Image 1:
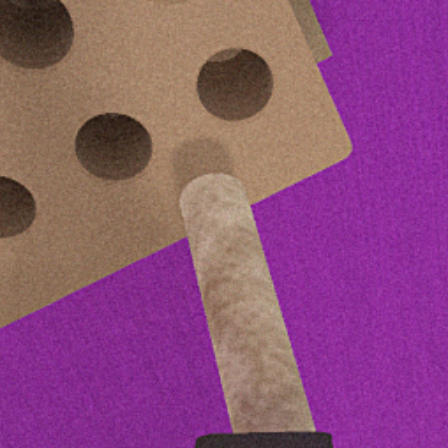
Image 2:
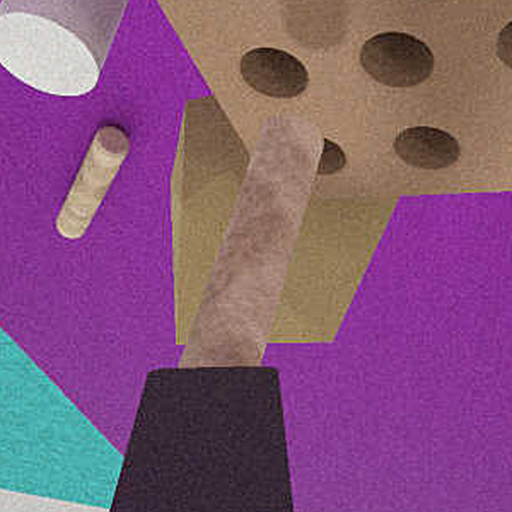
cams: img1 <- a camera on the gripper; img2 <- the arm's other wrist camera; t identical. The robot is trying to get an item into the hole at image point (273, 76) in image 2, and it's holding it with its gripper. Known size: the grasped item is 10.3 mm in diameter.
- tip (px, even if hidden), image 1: [212, 195]
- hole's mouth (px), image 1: [235, 87]
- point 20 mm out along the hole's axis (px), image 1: [258, 154]
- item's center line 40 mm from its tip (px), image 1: [266, 402]
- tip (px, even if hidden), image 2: [293, 134]
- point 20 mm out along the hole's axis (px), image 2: [247, 167]
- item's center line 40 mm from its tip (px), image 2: [228, 338]
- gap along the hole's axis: 17.6 mm
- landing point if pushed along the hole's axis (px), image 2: [315, 52]
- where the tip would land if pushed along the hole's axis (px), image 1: [196, 135]

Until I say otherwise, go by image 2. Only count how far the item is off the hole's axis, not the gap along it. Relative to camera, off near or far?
Near

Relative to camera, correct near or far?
Far

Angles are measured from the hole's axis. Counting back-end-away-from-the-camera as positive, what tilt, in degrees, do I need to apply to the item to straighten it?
8 degrees

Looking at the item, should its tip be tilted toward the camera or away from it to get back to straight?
toward

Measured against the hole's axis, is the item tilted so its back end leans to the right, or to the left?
left

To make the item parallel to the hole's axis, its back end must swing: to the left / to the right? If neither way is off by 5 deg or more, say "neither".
neither
